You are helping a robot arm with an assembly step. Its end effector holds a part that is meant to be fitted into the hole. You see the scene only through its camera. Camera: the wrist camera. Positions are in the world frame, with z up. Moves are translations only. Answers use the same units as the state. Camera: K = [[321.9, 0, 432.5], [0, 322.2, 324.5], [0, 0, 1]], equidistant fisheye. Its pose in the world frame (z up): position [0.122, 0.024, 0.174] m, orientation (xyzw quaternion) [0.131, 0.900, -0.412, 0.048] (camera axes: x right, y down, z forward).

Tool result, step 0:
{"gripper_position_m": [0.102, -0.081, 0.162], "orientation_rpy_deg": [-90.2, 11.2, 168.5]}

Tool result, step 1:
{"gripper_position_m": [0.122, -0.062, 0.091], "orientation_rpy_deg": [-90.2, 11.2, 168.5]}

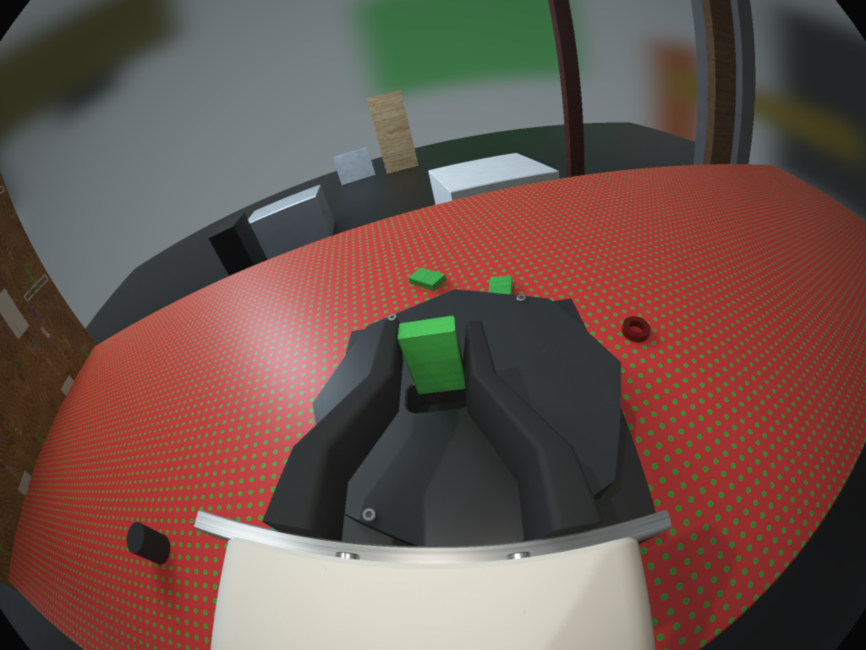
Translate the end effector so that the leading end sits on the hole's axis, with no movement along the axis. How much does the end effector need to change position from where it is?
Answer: [0.003, -0.001, 0.000]
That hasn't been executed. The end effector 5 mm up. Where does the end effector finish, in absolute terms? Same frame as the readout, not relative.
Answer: [0.122, -0.062, 0.096]
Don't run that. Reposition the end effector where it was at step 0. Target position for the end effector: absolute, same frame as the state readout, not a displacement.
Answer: [0.102, -0.081, 0.162]
